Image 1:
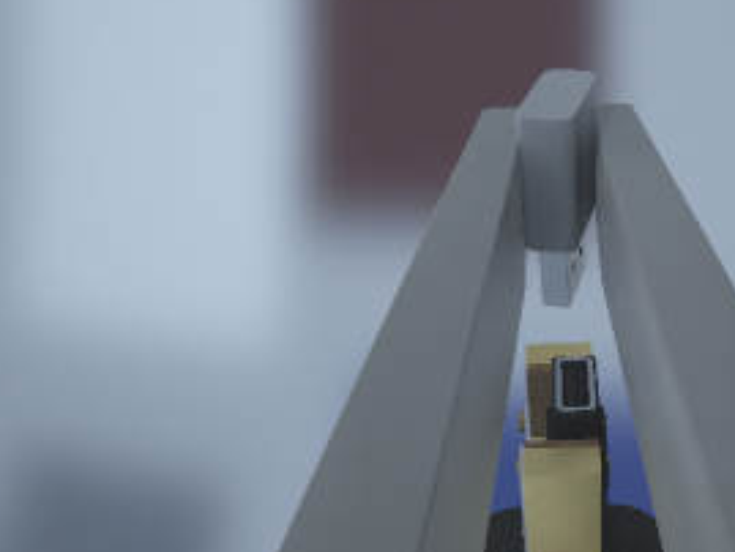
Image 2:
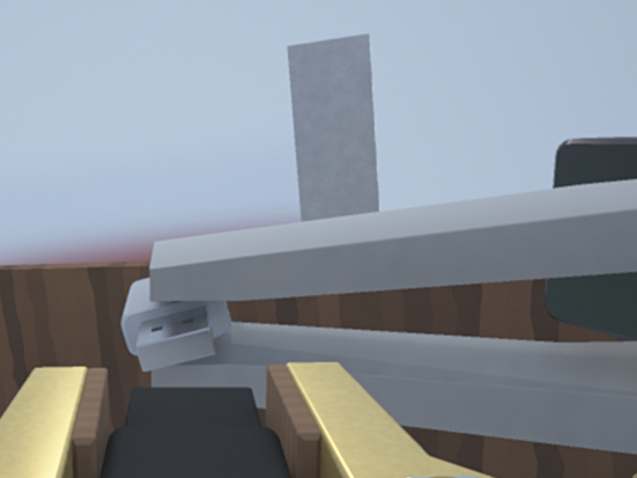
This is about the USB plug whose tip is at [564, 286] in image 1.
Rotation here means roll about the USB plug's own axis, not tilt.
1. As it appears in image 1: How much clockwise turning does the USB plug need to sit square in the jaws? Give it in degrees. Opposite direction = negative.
-15
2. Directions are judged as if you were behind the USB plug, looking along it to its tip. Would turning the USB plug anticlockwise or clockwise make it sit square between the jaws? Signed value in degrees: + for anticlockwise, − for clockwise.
15
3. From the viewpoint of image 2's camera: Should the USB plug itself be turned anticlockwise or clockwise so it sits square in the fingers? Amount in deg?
15° clockwise
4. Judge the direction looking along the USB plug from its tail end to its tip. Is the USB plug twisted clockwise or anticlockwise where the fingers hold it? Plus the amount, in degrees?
15° clockwise
